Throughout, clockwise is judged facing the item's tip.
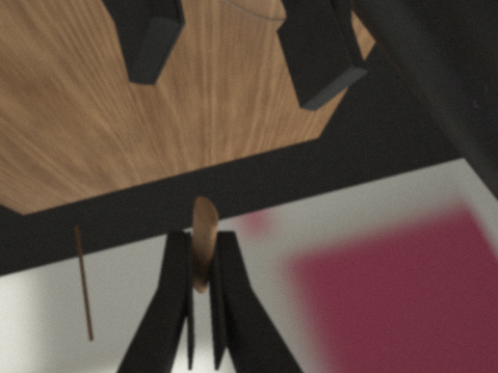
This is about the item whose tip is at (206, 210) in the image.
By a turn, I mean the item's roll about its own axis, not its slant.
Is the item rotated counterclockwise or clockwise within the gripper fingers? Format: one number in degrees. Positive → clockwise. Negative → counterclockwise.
-15
